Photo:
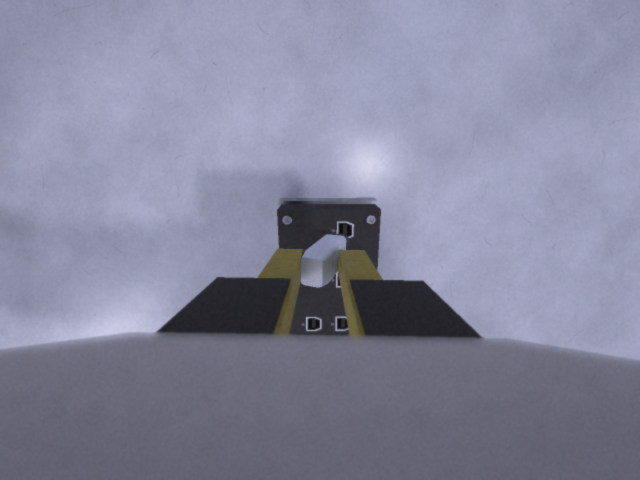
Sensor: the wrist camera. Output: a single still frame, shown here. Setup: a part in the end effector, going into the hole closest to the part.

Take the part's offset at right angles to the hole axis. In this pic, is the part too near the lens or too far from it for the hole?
Too far

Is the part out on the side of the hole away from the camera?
Yes

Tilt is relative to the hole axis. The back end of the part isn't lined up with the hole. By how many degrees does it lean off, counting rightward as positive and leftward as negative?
-19.7°

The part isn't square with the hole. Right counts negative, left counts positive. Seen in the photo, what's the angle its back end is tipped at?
19.7°

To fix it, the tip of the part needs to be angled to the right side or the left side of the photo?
It needs to be angled to the left side.

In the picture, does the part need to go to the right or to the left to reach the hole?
It needs to go to the right.

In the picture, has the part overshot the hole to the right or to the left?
It has overshot to the left.
